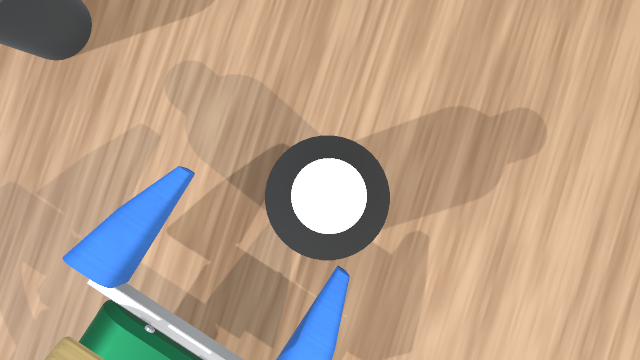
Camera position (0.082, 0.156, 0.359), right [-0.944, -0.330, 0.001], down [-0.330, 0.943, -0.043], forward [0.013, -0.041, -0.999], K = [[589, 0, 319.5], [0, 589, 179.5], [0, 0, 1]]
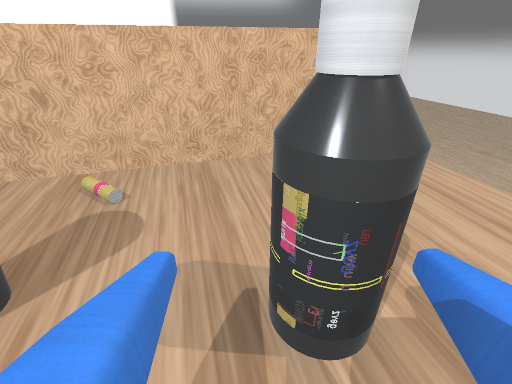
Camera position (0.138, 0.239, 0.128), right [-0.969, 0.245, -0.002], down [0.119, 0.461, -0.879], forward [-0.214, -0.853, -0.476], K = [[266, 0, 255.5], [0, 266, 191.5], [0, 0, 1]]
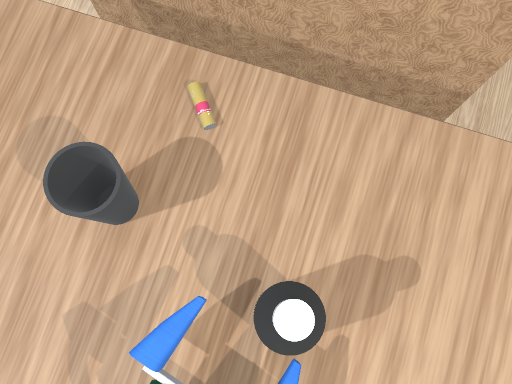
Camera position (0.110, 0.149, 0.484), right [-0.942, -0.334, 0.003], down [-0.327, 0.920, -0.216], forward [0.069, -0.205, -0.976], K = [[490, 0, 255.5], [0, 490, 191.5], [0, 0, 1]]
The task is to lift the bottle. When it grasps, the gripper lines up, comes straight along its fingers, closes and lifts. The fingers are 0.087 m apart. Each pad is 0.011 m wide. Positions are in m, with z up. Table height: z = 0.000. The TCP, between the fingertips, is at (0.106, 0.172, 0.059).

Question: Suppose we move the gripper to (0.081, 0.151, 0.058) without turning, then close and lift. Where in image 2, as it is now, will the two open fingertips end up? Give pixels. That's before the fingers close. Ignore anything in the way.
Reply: (234, 224) and (426, 222)

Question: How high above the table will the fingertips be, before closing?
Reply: 0.058 m

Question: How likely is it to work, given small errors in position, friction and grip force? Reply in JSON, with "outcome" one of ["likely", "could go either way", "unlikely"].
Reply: {"outcome": "likely"}

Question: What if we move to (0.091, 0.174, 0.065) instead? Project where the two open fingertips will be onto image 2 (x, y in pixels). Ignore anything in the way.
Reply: (215, 247) and (458, 245)

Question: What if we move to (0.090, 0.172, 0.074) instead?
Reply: (217, 221) and (465, 219)
